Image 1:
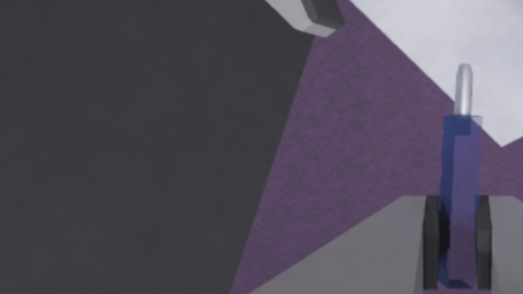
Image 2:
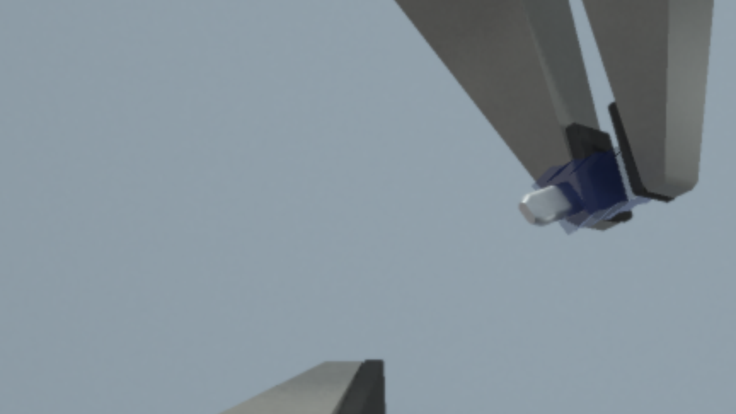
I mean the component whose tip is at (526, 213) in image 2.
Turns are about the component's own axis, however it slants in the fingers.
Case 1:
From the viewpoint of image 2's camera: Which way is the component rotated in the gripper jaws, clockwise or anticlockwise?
Anticlockwise
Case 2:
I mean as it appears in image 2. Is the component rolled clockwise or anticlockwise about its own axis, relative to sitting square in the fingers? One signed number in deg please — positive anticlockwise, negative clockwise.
+14
